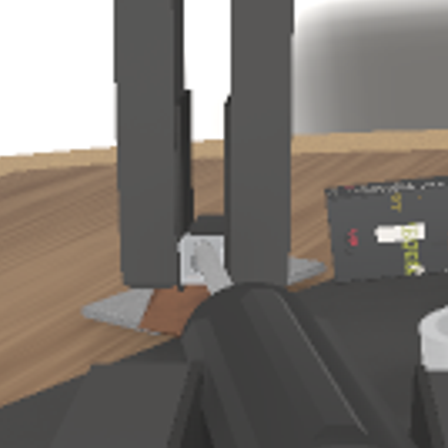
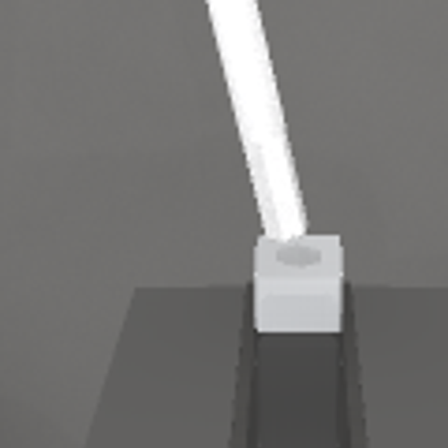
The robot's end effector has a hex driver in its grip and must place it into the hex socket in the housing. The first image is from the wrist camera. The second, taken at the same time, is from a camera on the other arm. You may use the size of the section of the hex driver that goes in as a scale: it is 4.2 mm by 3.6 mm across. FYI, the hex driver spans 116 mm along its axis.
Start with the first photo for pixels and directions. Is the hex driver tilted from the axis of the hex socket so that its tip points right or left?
left

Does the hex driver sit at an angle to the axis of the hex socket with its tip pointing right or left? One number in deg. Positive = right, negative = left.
-12

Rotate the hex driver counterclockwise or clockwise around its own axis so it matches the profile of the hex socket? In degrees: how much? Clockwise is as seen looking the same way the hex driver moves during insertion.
Hard to tell from this view: somewhere between 6° clockwise and 32° counterclockwise. A closer look or another angle would help.

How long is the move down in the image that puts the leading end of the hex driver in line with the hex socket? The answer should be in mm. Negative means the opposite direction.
3.1

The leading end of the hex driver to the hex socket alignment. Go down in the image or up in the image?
down

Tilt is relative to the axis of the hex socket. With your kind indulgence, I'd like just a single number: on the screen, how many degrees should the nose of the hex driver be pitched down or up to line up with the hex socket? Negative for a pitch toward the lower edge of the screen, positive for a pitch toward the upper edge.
-5°

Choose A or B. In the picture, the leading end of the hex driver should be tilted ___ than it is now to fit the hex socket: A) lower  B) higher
A
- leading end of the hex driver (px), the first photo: [203, 250]
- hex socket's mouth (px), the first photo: [200, 262]
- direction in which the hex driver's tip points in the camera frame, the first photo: [-0.20, -0.41, 0.89]
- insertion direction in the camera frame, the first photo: [0.01, -0.34, 0.94]
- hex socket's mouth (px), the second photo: [298, 256]
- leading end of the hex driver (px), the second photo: [288, 234]
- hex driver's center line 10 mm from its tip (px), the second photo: [264, 135]
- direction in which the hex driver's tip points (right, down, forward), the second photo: [0.22, 0.88, 0.43]
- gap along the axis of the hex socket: 3.9 mm
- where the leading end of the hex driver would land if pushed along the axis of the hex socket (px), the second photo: [288, 271]
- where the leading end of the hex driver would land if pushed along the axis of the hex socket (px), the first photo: [205, 246]

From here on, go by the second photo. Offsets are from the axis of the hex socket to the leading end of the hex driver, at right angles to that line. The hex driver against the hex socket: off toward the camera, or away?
toward the camera

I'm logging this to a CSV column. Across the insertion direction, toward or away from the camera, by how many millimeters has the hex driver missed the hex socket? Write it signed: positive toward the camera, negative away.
3.2
